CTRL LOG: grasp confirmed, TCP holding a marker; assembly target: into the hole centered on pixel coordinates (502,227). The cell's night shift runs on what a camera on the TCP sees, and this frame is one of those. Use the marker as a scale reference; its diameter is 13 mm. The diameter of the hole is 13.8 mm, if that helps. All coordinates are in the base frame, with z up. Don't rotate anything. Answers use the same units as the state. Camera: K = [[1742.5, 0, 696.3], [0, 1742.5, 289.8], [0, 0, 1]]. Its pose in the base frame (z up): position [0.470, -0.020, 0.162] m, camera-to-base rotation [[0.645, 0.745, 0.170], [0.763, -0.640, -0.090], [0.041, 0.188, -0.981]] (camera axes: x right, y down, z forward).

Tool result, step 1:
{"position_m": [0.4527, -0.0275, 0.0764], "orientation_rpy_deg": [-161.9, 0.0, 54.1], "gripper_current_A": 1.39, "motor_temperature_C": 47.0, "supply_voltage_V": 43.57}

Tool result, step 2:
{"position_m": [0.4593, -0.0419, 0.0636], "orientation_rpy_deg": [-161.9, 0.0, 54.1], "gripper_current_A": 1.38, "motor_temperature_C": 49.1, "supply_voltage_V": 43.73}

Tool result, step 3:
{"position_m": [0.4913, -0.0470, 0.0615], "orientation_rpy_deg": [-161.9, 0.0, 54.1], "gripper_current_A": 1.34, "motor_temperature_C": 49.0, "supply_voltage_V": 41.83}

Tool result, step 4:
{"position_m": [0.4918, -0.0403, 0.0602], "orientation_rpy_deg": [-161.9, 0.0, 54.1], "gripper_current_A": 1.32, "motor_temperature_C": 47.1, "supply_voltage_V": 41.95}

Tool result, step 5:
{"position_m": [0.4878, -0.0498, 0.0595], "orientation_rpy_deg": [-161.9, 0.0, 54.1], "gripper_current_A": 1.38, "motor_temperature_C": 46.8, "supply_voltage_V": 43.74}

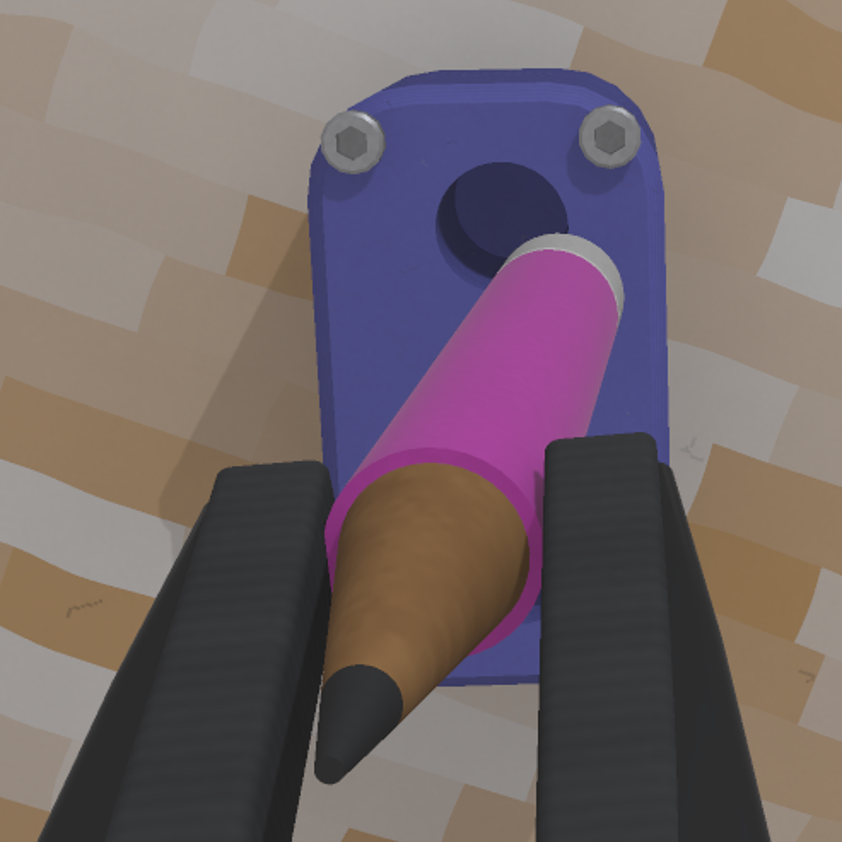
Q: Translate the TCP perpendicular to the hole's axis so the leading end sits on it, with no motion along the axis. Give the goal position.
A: [0.4792, -0.0506, 0.0595]

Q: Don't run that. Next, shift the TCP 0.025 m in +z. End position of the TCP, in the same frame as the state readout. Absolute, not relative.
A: [0.4878, -0.0498, 0.0845]
